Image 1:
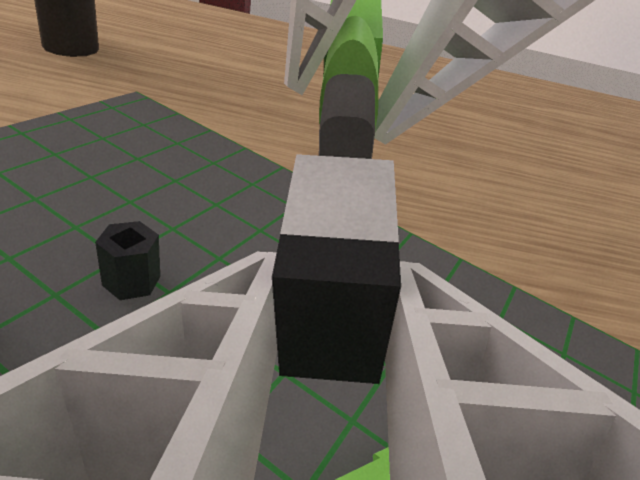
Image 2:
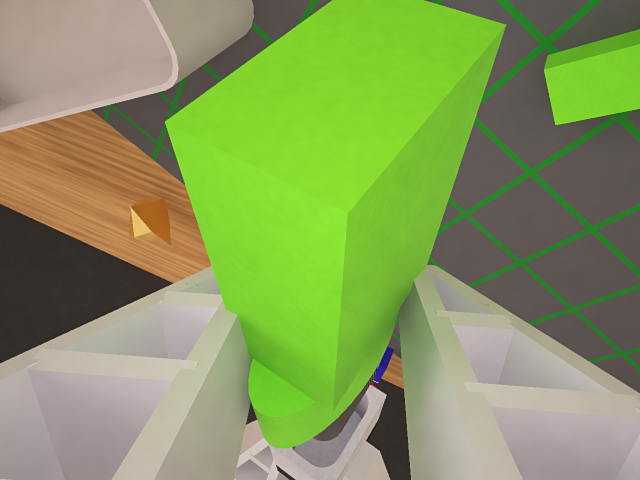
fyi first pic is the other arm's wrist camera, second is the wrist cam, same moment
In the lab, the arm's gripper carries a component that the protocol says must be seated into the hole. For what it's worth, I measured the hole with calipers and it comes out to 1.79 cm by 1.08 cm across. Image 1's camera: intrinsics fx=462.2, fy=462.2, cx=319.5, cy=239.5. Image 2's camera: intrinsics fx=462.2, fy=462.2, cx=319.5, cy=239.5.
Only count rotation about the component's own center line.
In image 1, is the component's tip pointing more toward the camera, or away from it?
Toward

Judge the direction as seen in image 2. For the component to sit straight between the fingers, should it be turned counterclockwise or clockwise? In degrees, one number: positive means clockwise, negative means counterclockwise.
-30

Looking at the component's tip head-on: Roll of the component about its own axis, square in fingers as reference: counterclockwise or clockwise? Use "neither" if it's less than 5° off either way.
Counterclockwise

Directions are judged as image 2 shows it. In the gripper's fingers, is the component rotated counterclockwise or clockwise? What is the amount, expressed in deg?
30° clockwise
